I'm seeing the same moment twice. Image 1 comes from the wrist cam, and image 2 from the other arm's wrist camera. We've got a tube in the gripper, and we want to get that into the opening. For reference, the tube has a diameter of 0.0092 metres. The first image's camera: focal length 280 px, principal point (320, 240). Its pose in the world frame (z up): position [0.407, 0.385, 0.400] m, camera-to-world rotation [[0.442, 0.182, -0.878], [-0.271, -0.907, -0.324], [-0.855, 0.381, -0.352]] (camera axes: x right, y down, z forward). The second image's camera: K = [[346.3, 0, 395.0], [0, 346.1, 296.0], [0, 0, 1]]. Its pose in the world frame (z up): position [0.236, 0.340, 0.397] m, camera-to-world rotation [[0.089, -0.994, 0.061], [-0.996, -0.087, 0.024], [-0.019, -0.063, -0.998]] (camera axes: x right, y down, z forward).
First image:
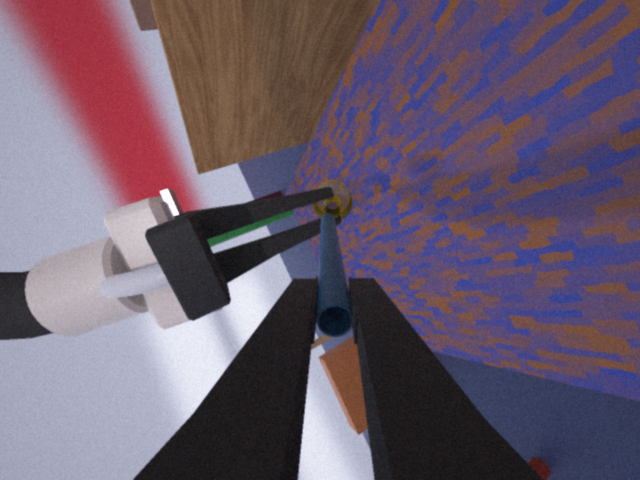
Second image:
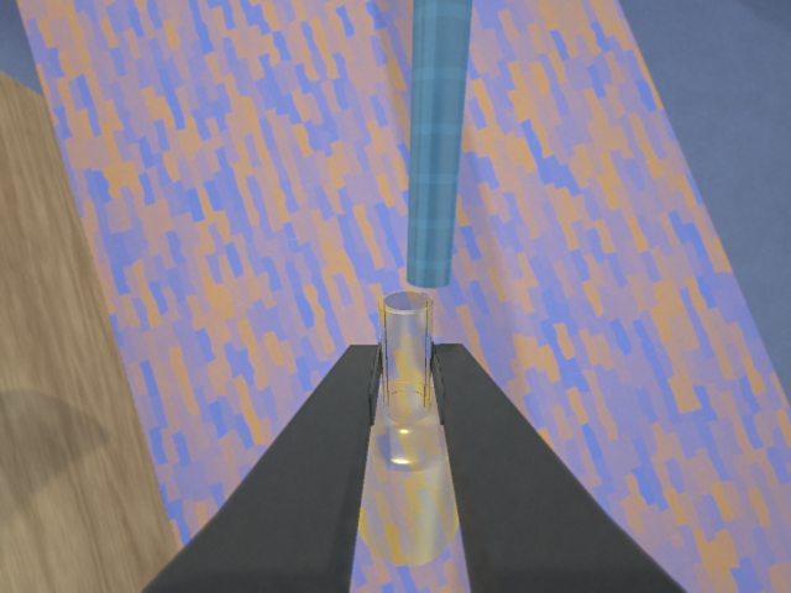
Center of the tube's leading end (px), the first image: (327, 219)
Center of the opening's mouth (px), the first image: (332, 209)
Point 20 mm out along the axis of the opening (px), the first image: (332, 213)
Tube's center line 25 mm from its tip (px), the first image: (328, 228)
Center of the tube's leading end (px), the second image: (428, 280)
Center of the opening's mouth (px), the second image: (405, 300)
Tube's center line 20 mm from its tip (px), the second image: (433, 178)
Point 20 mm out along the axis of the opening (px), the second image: (404, 211)
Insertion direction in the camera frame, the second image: [0.02, 0.91, 0.42]
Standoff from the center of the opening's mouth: 0.0068 m
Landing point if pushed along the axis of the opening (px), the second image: (427, 309)
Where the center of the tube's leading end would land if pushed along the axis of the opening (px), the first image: (328, 217)
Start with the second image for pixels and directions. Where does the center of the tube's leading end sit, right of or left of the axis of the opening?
Right
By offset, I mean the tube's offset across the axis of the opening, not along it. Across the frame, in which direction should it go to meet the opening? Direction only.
left
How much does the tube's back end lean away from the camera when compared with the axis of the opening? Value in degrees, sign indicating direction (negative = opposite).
1
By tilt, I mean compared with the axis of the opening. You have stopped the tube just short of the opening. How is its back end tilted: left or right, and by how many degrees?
Right, 2°
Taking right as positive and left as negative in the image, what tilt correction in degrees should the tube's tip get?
2°
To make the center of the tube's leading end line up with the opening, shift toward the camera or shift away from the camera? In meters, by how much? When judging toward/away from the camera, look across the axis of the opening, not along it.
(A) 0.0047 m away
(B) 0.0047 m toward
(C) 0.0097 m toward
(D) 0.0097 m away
A
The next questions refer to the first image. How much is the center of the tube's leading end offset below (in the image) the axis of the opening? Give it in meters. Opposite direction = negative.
0.0060
